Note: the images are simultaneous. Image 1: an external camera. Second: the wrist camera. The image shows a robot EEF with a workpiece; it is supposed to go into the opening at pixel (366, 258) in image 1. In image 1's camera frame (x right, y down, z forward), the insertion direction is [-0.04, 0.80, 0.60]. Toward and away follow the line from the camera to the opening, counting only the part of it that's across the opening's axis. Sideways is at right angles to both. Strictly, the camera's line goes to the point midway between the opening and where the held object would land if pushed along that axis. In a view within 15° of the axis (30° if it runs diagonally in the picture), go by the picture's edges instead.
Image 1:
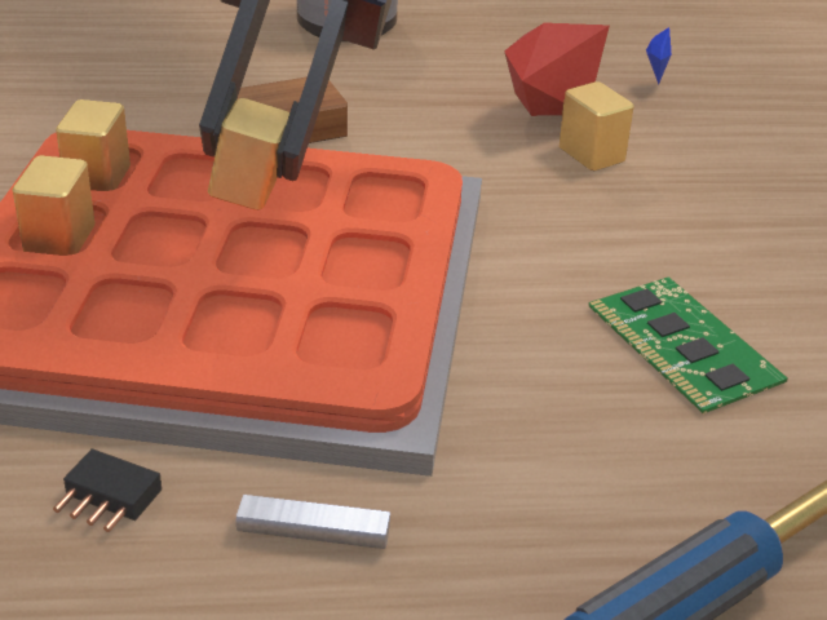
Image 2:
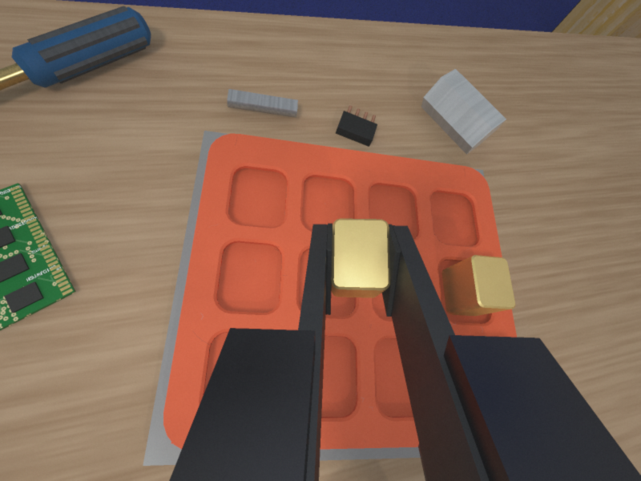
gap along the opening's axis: 20.9 mm
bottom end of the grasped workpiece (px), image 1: (242, 188)

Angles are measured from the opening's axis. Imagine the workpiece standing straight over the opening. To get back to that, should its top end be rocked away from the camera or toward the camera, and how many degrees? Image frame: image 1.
Toward the camera, 2.5 degrees.

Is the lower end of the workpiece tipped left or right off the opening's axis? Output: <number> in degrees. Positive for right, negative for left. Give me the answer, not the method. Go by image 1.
-13.6

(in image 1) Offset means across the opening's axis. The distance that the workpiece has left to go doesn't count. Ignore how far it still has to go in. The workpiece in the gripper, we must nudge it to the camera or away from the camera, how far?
To the camera, 7.5 mm.
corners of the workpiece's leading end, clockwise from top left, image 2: (334, 240), (375, 241), (376, 296), (333, 295)
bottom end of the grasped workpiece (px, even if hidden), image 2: (354, 267)
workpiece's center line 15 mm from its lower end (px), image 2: (358, 259)
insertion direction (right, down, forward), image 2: [-0.19, 0.34, 0.92]
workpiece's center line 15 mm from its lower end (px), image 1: (252, 144)
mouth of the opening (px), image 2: (250, 275)

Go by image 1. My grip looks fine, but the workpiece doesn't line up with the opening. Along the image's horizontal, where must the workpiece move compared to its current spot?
To the right of it.
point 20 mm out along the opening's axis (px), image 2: (250, 261)
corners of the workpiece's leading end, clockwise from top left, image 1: (224, 165), (274, 180), (259, 211), (208, 195)
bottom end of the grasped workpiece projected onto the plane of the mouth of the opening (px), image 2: (340, 280)
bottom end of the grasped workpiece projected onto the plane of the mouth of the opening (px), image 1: (244, 245)
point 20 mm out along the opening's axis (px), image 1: (367, 203)

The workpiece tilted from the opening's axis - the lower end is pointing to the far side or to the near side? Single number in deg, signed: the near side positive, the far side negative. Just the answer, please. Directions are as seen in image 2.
-10.1

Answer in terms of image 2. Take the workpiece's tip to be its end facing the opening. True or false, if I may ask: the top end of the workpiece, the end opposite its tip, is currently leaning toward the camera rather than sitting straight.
True
